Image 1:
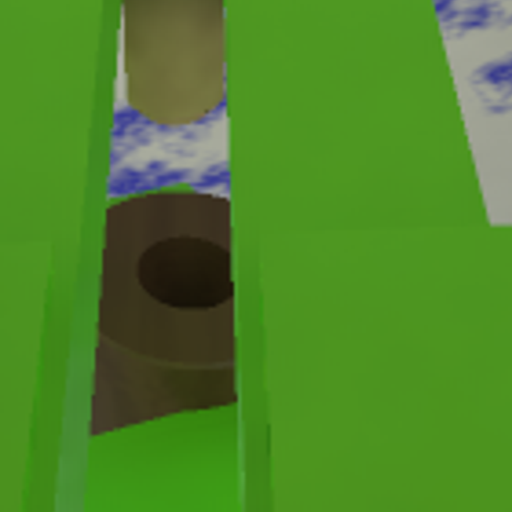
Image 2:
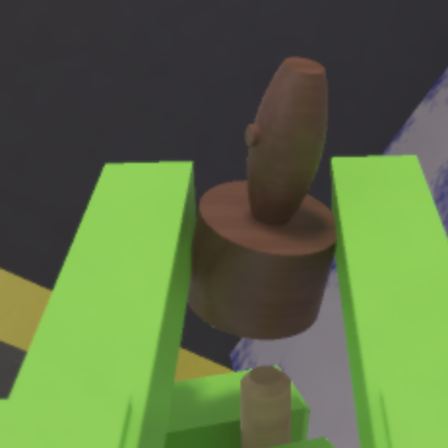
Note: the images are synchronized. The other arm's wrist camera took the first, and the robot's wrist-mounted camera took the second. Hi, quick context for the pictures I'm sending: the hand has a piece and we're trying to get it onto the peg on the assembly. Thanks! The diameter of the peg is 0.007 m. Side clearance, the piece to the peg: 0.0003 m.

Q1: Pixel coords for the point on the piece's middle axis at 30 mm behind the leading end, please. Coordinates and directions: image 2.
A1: (297, 94)
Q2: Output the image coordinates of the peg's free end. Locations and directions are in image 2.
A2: (265, 374)
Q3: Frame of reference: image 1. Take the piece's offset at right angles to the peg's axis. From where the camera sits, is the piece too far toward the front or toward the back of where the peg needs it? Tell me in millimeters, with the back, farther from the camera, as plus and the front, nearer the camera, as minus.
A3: -1.7 mm
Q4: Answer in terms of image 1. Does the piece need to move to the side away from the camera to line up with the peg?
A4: Yes
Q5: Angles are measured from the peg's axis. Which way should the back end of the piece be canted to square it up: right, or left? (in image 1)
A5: It should be canted right.
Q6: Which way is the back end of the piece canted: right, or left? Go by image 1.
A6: It's canted left.
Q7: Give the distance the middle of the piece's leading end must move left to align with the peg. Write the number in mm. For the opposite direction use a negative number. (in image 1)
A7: +0.7
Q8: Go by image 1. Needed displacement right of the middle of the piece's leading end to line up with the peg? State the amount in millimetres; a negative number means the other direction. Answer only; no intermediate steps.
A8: -0.7
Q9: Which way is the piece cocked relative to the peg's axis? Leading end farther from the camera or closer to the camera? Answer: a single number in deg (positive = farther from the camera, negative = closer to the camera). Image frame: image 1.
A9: -9.5
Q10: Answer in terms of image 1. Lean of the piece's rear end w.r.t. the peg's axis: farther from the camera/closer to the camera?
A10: farther
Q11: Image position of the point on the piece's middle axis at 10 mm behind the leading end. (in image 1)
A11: (174, 375)
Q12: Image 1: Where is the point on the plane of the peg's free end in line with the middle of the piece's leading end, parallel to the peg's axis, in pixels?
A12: (185, 121)
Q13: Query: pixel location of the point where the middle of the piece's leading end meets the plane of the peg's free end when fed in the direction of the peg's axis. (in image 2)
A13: (252, 374)
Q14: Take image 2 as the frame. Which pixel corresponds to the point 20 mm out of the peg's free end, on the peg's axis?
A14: (264, 246)
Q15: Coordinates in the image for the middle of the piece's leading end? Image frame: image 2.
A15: (251, 298)
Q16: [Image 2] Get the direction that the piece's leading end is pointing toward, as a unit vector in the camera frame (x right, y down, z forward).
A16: [-0.22, 0.89, 0.39]
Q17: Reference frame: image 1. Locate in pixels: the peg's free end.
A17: (176, 110)
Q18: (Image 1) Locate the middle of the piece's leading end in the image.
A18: (189, 272)
